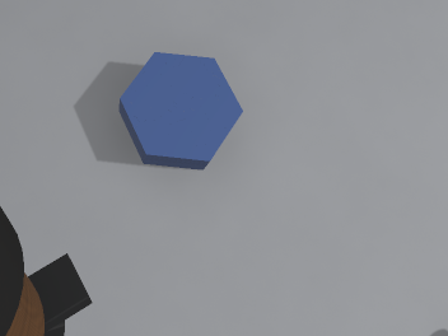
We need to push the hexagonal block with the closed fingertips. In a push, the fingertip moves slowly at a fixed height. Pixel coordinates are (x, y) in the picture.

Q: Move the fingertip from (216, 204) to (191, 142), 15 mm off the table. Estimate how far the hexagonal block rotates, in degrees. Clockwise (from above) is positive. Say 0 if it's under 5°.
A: 0
